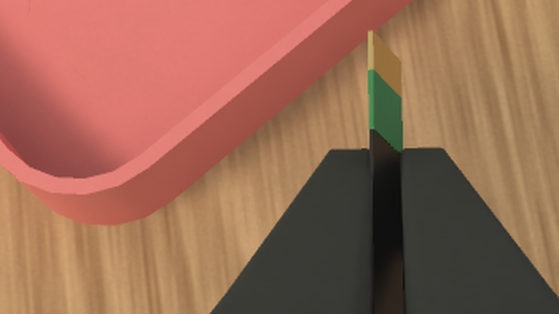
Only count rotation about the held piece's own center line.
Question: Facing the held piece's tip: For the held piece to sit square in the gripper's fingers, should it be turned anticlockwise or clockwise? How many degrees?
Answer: anticlockwise, 21.9 degrees
